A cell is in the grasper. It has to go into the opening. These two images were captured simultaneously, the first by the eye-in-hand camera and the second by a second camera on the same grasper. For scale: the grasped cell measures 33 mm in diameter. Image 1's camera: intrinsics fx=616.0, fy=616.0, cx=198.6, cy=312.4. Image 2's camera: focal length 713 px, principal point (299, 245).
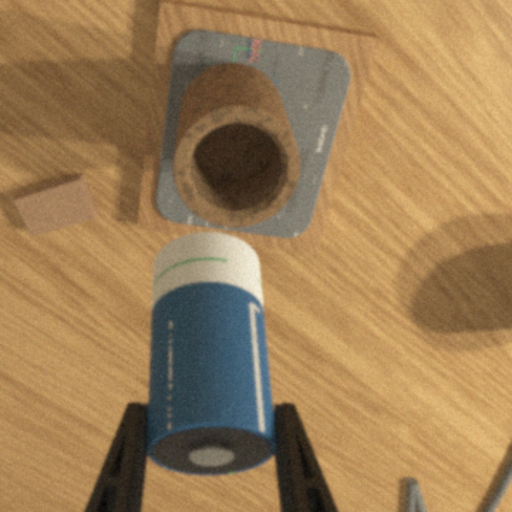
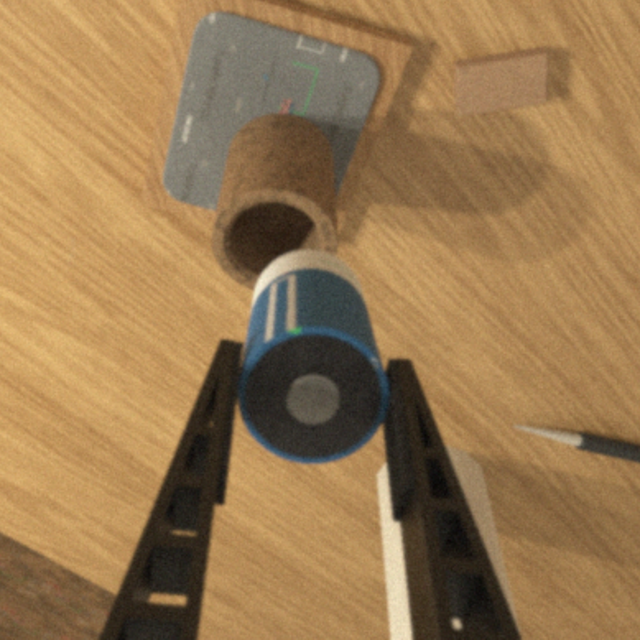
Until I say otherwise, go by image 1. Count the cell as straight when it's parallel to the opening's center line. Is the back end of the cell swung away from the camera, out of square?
Yes
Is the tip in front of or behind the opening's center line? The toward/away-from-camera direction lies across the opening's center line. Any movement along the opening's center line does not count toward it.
Behind
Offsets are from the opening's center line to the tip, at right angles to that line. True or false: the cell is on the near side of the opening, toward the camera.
False
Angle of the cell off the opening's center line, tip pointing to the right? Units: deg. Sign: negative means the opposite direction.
-1
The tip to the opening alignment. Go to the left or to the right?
Right
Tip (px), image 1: (205, 267)
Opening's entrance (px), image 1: (236, 170)
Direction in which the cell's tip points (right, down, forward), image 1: [-0.02, -0.81, 0.59]
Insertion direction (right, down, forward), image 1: [0.01, -0.57, 0.82]
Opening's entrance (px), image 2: (274, 244)
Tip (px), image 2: (308, 302)
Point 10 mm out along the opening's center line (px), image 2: (273, 260)
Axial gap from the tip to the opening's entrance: 47 mm
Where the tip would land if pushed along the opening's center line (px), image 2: (308, 218)
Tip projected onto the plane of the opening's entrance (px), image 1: (206, 204)
